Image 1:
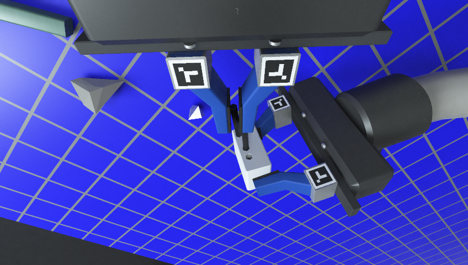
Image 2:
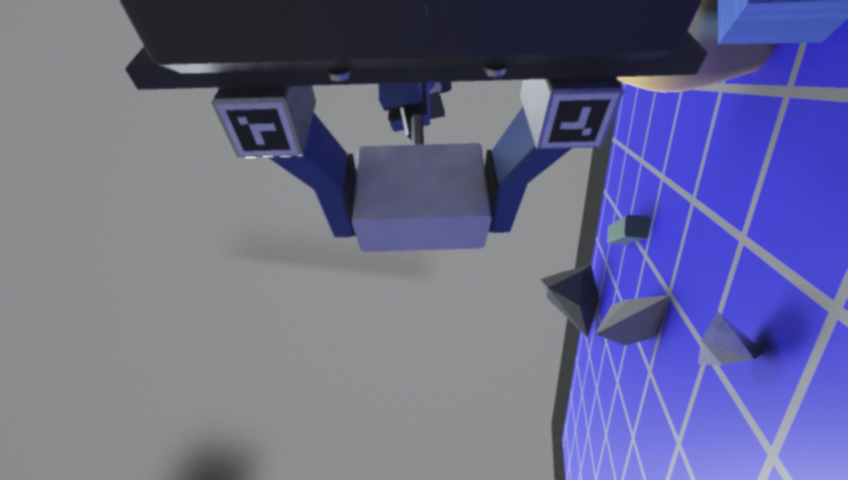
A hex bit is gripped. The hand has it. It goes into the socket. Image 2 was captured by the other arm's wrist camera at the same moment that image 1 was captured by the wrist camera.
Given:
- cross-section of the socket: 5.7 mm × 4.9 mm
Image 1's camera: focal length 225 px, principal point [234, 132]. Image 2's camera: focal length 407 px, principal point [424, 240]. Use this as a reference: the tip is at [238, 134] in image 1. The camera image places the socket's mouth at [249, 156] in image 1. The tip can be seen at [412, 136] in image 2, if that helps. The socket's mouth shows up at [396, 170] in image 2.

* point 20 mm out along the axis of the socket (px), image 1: [247, 140]
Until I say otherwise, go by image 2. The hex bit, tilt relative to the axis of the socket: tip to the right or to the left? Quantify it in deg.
right, 7.9°
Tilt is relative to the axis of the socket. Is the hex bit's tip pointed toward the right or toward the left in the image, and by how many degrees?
Toward the right, 7.9°
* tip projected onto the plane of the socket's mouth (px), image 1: [240, 151]
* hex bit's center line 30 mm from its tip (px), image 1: [233, 109]
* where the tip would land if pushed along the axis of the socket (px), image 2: [412, 177]
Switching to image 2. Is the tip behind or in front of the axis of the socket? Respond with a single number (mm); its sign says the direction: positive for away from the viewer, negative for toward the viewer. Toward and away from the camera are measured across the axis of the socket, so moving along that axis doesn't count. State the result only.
4.5
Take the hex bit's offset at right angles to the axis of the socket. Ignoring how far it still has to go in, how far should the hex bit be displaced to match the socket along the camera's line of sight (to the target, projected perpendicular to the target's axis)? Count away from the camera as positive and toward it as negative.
-4.5 mm
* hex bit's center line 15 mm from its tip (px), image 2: [406, 113]
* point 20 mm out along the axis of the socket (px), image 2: [396, 131]
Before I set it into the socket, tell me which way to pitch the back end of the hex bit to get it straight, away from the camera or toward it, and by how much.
Toward the camera by 4.1°
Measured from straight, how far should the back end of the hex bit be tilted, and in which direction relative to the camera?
4.1°, toward the camera
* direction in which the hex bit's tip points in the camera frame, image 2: [0.17, 0.82, -0.55]
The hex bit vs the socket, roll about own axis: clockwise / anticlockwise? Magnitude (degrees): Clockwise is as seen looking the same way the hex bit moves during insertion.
Can't tell exactly from this view: somewhere between 21.0° clockwise and 7.0° anticlockwise. I'd look again from closer, or from another side.
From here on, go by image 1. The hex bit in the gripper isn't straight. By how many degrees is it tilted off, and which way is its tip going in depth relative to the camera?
8.7°, tip away from the camera
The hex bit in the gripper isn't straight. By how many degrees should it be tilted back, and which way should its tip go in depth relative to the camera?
8.7°, tip toward the camera
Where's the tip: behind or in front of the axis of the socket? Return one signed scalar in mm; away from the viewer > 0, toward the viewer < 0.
4.9
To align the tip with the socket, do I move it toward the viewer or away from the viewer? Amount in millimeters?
toward, 4.9 mm
